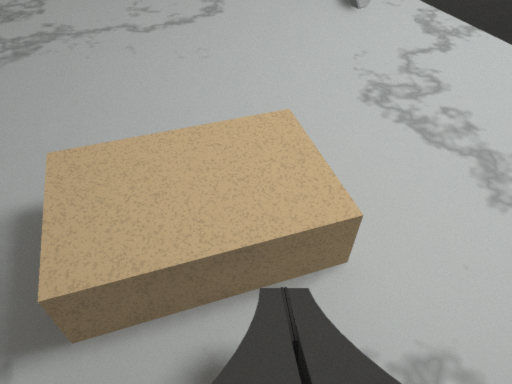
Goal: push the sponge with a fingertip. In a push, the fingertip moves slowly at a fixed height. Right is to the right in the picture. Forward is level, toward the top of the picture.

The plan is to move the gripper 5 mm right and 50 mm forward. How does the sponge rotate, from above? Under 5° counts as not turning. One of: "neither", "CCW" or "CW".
CCW

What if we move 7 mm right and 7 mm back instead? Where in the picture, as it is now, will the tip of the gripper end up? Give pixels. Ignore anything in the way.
[310, 323]

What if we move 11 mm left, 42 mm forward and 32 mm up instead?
[250, 133]

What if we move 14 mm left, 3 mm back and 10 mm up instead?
[238, 292]

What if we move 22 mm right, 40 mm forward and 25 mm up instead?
[347, 156]

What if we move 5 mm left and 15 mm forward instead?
[265, 257]
